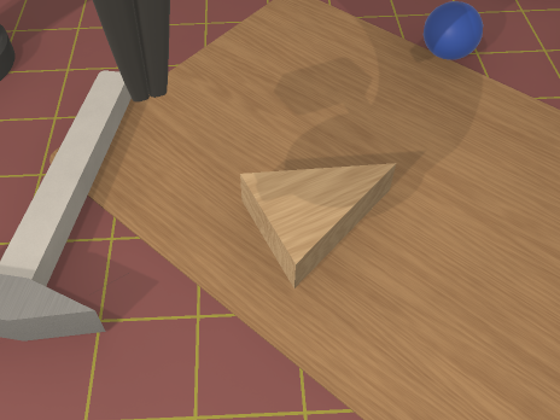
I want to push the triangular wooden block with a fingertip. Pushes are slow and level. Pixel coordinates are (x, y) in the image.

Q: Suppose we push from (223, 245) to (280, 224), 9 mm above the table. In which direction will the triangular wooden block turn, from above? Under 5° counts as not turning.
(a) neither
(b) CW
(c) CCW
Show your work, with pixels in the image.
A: In the image, it goes mostly right.
The center of mass is at (310, 211).
The push's line passes through the center of mass.
Pushing right, through the center of mass, slides it with almost no turn.
Answer: a
